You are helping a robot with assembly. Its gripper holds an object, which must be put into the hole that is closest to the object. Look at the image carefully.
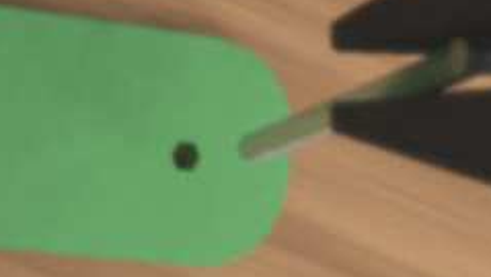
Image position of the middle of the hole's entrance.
(185, 156)

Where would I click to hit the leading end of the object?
(249, 149)

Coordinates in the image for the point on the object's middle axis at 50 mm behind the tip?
(454, 65)

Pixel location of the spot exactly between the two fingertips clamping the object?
(387, 79)

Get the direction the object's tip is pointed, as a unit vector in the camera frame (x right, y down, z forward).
[-0.28, 0.12, 0.95]

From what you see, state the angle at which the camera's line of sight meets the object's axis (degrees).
23 degrees

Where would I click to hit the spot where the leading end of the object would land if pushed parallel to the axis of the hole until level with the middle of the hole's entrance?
(185, 152)

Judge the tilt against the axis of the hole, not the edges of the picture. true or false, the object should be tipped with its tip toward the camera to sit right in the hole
true

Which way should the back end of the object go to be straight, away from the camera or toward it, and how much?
Away from the camera, 6 degrees.

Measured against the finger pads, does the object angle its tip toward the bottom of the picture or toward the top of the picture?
down

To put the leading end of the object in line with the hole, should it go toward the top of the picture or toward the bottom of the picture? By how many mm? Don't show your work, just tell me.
down, 0.5 mm

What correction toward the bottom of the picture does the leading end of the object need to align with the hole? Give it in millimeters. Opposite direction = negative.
0.5

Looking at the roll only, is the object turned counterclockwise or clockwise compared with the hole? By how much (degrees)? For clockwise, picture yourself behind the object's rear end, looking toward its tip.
counterclockwise, 6 degrees
